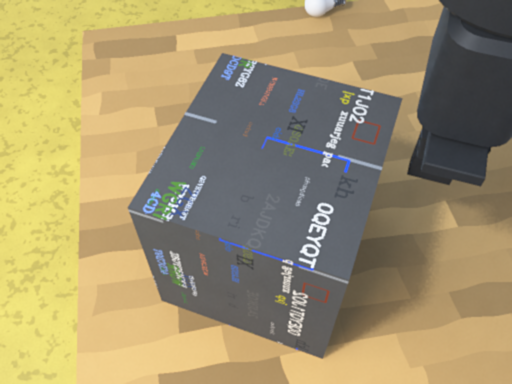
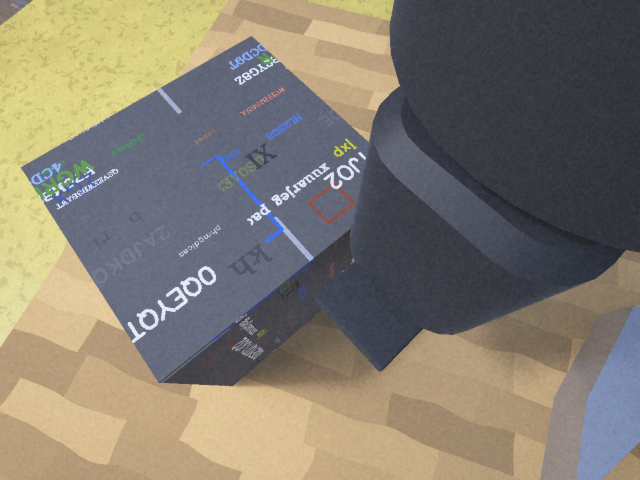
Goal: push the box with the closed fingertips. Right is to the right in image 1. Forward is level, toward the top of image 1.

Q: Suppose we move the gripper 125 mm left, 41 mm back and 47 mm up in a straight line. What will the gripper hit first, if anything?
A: The box
